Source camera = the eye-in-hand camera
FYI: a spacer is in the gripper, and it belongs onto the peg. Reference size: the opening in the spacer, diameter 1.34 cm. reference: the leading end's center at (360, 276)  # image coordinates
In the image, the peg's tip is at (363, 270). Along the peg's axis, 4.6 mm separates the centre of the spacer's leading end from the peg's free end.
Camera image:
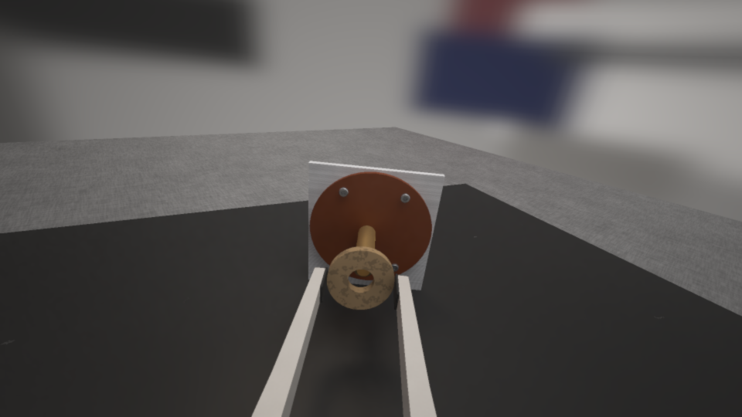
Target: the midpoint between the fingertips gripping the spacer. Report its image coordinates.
(361, 278)
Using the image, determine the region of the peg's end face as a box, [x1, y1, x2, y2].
[356, 265, 370, 276]
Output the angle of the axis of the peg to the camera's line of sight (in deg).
37
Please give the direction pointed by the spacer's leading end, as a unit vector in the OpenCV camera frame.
[-0.05, -0.31, 0.95]
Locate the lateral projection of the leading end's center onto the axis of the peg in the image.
(362, 276)
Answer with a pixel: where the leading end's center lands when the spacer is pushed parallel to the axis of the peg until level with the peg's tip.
(361, 270)
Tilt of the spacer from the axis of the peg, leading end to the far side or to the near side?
far side
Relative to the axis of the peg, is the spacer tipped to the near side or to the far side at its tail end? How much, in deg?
7° to the near side
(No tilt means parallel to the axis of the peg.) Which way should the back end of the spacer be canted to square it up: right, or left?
It should be canted left.
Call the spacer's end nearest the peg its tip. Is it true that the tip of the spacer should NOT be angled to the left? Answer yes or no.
yes
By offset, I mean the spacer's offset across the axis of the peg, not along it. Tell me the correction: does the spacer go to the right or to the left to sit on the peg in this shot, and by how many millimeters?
To the right, 1 millimeter
